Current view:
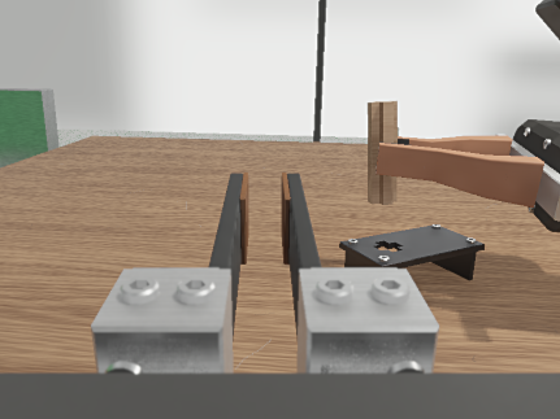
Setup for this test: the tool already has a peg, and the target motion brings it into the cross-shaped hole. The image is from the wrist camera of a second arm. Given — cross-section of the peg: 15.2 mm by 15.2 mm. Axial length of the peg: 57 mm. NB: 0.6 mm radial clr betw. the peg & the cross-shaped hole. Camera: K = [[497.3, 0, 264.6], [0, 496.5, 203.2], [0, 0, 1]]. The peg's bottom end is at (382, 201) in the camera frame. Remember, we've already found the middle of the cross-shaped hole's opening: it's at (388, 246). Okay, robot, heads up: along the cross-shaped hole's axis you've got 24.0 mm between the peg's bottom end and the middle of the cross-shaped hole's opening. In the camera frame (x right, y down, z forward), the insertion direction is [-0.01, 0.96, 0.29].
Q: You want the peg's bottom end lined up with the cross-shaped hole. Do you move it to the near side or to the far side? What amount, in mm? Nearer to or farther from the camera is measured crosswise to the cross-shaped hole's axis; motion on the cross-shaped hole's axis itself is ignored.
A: near side, 7.7 mm
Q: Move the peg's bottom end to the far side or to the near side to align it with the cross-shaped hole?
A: near side
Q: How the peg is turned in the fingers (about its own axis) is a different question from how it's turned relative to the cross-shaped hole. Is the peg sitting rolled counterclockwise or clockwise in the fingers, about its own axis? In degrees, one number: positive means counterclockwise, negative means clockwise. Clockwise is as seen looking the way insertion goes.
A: +24
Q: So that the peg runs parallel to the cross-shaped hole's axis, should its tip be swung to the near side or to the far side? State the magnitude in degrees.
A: far side, 2°
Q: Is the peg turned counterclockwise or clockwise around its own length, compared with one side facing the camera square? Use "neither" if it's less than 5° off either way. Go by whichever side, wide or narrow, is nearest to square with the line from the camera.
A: counterclockwise
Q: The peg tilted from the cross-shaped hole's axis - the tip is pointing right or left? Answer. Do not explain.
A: right
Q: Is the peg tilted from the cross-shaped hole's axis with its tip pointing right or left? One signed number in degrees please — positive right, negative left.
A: +5
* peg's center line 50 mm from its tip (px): (382, 114)
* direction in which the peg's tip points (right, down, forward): [0.05, 0.97, 0.23]
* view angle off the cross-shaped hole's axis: 69°
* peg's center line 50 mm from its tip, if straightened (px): (389, 114)
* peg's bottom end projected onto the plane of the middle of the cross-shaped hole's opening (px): (379, 240)
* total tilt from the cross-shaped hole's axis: 5°
